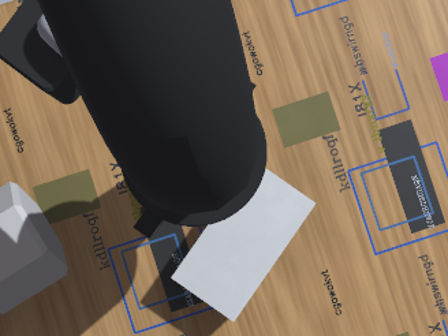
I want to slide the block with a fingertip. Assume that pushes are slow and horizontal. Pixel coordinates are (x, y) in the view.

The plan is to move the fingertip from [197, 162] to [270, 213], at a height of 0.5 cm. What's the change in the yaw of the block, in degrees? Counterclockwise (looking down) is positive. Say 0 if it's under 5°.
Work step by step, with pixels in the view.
In the view, it goes mostly right.
The center of mass is at [242, 239].
The push's line passes above the center of mass.
Pushing right, above the center of mass, turns it clockwise.
Answer: -41
